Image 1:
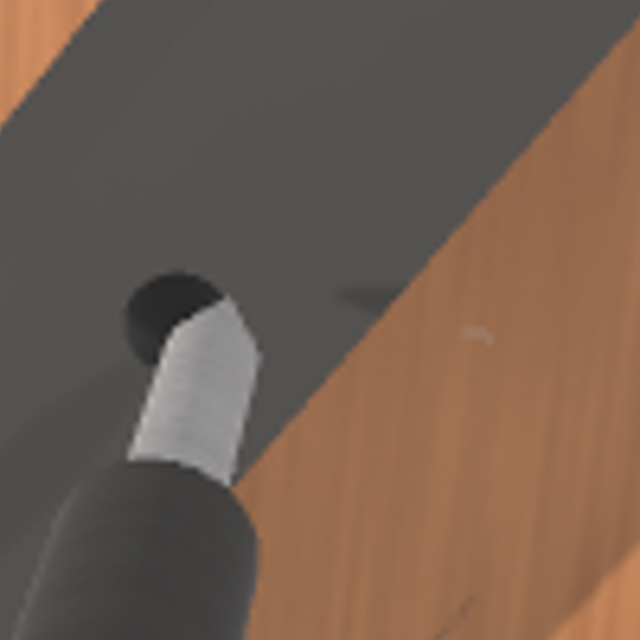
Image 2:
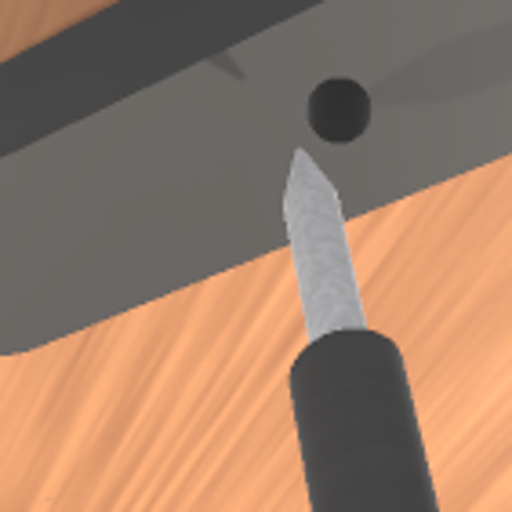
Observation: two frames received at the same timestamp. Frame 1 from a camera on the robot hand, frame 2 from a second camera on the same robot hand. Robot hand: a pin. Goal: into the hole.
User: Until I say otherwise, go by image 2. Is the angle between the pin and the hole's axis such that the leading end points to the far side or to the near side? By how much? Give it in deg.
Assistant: 4° to the near side

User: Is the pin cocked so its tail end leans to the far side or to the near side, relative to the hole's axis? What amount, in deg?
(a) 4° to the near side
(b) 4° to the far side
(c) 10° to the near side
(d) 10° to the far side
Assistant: b

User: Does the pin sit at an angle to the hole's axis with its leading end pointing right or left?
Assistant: left

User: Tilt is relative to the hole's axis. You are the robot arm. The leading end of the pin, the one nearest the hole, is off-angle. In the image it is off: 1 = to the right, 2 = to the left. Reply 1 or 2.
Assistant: 2

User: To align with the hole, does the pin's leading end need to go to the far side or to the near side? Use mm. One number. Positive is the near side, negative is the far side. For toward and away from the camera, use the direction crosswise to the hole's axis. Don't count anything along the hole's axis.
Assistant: 2

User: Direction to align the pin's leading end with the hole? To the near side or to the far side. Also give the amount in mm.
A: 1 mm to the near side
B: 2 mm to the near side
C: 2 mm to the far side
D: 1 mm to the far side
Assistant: B

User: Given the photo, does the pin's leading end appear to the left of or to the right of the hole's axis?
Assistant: left
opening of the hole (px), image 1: x=177, y=322
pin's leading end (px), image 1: x=226, y=305
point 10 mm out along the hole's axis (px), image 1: x=191, y=399
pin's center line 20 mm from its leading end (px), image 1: x=178, y=473
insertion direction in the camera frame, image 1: [0.00, -0.36, 0.93]
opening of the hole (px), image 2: x=339, y=111
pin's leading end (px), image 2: x=299, y=151
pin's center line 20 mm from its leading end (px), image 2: x=332, y=307
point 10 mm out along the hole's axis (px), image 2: x=335, y=174
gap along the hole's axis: 4 mm
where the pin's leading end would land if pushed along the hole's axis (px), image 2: x=302, y=125
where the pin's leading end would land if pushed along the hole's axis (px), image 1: x=219, y=275

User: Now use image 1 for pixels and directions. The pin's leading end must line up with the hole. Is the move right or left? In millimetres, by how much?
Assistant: 3 mm left

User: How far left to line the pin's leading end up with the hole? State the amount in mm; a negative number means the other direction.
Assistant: 3
